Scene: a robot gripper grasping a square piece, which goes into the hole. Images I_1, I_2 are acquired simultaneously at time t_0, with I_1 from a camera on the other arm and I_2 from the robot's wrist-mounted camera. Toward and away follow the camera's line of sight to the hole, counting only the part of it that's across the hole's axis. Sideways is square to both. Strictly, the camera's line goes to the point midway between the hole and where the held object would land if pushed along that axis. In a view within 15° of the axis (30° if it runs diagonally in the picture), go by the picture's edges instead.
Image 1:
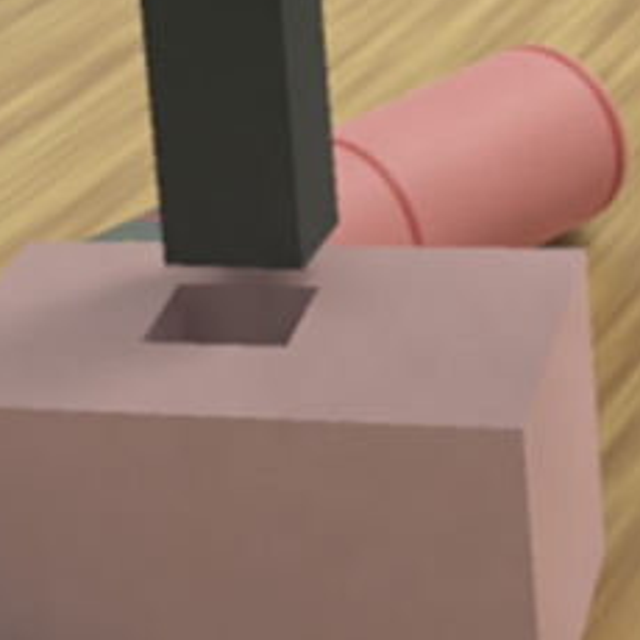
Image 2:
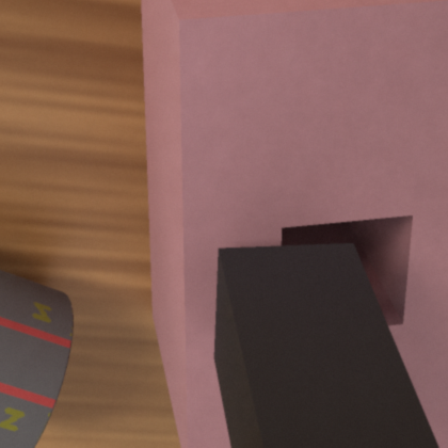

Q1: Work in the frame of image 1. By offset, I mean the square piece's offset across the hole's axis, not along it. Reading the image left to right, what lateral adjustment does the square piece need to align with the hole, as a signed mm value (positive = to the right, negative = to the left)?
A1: -2.4 mm

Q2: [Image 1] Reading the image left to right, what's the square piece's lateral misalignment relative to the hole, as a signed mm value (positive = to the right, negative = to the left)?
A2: +2.4 mm

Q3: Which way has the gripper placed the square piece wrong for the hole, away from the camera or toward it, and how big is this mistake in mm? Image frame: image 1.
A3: Away from the camera, 6.3 mm.

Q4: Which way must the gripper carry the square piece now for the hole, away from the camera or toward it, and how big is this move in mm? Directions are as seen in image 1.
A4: Toward the camera, 6.3 mm.

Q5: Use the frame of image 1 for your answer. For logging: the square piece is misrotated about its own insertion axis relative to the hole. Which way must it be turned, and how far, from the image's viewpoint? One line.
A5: counterclockwise 2 degrees

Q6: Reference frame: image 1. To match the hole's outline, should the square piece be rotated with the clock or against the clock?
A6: against

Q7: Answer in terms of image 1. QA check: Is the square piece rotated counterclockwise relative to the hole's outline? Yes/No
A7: No

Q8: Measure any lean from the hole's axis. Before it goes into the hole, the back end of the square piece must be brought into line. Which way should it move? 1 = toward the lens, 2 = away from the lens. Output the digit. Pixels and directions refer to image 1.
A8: 1

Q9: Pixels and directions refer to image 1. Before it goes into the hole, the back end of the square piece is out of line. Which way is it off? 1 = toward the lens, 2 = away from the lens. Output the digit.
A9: 2
